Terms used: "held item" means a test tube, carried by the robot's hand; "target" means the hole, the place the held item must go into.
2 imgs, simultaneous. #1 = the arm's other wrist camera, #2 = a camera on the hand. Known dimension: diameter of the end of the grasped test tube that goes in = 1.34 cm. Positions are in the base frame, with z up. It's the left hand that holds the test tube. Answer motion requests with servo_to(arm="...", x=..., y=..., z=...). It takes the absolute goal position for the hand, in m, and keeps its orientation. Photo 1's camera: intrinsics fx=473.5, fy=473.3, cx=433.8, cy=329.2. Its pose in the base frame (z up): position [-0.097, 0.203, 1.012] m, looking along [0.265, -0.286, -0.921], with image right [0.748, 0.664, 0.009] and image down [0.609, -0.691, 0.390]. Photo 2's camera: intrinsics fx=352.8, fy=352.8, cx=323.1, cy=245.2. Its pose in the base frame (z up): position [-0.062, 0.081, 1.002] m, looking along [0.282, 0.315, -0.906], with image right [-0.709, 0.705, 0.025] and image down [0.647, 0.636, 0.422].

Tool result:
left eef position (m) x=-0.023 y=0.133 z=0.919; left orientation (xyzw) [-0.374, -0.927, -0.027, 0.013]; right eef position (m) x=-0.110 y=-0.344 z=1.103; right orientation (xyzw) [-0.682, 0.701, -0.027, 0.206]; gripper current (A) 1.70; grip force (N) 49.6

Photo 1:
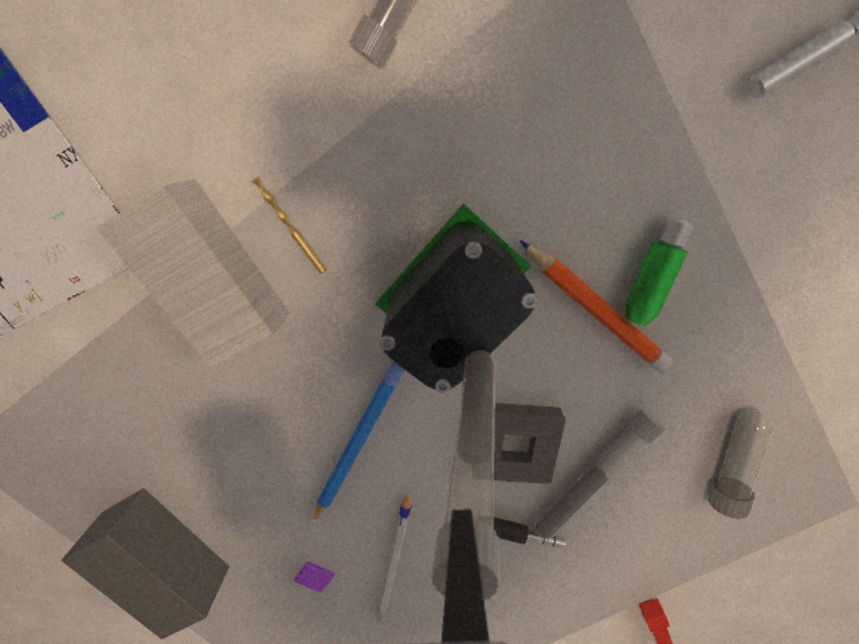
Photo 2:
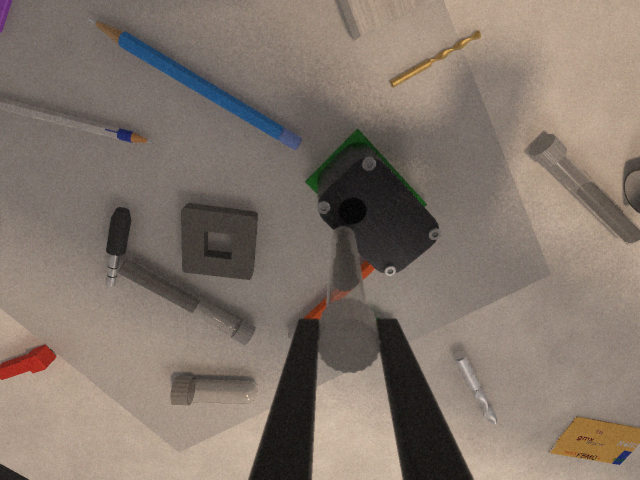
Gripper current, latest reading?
1.70 A
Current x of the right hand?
-0.110 m
